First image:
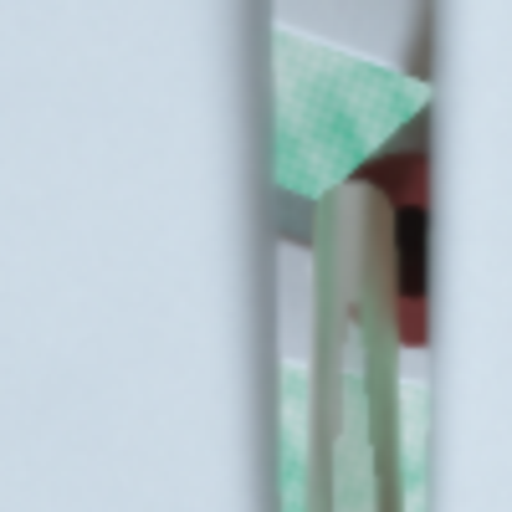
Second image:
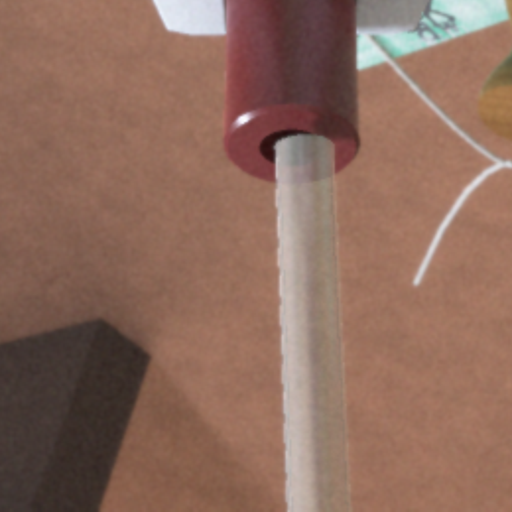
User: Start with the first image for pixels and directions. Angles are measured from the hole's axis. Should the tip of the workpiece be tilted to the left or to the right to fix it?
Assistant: The tip should be tilted to the right.

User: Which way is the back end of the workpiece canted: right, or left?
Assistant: It's canted right.

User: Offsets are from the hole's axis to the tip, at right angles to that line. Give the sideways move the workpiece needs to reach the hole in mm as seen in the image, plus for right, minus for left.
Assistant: +3.1 mm

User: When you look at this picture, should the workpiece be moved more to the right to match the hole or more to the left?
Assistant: right

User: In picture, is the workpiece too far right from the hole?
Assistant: No

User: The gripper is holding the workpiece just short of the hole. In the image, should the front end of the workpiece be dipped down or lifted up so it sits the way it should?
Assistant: down

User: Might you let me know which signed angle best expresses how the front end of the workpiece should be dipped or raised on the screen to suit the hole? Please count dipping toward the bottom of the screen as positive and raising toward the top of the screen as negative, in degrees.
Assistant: +2°

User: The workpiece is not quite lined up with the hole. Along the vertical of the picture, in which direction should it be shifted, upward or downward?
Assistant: Downward

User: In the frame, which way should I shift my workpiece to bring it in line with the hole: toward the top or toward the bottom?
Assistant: bottom

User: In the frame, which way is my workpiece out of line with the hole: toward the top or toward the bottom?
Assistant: top
